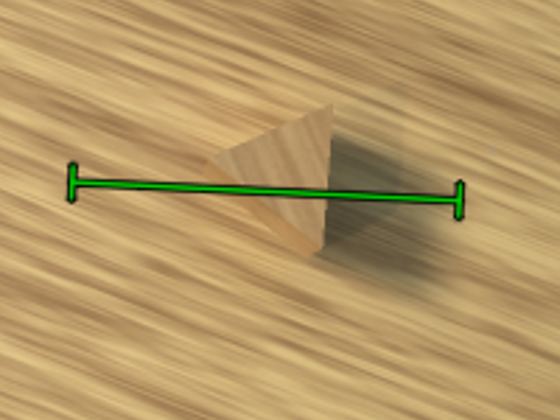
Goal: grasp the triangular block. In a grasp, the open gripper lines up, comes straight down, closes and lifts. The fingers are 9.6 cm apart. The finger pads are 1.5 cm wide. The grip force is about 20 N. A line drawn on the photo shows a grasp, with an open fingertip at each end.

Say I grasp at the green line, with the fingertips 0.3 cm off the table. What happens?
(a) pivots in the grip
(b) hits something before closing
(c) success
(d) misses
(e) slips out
c
